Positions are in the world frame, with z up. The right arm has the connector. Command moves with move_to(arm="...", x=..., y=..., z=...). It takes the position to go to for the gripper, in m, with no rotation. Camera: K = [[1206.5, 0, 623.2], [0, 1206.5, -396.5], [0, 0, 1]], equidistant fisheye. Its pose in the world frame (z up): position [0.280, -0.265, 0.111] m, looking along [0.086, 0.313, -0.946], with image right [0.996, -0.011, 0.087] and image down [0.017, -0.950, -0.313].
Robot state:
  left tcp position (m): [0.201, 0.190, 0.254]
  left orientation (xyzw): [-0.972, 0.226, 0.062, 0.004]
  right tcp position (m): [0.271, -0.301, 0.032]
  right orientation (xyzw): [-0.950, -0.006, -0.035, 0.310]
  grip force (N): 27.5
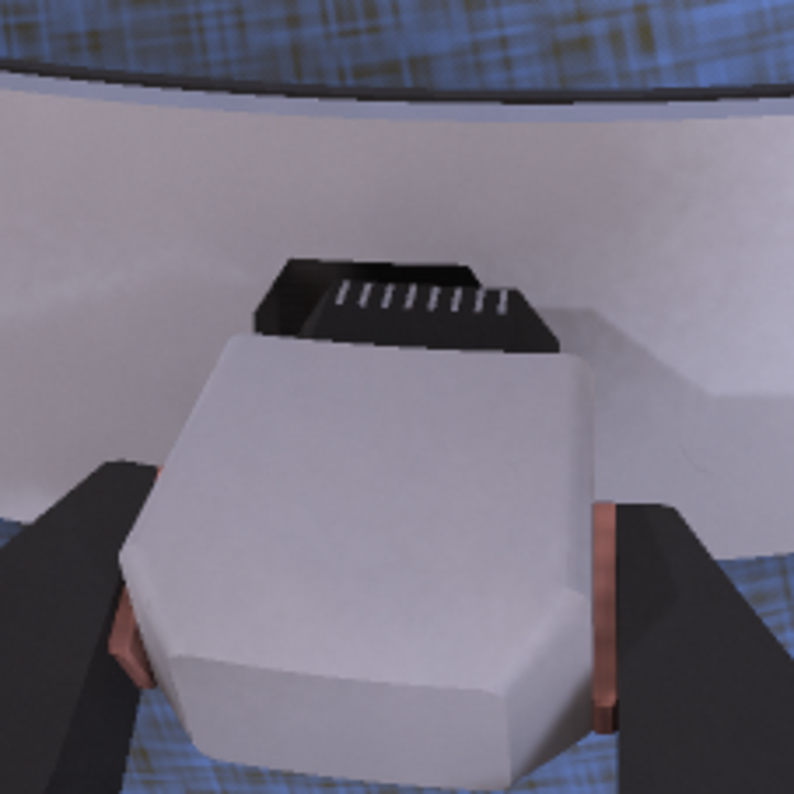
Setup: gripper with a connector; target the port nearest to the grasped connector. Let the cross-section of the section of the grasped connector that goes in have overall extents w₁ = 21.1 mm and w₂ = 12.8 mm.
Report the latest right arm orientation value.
[-0.950, -0.006, -0.035, 0.310]
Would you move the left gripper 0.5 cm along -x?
move_to(arm="left", x=0.196, y=0.190, z=0.254)
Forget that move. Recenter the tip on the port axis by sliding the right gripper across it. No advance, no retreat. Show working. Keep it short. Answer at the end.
Now at [0.271, -0.301, 0.032]
Move by [-0.004, 0.000, 0.000]
x: 0.271 - 0.004 = 0.267
y: -0.301 + 0.000 = -0.301
z: 0.032 + 0.000 = 0.032
Answer: move_to(arm="right", x=0.267, y=-0.301, z=0.032)
